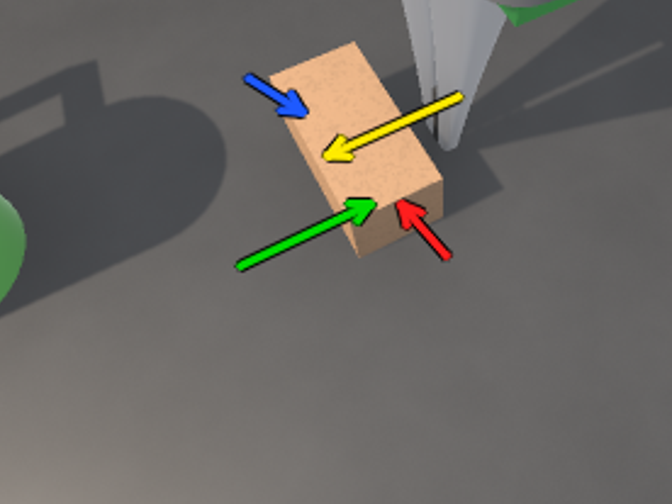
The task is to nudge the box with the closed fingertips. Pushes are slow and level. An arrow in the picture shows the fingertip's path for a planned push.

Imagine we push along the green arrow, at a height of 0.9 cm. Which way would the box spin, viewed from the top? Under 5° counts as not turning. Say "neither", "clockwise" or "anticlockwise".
anticlockwise
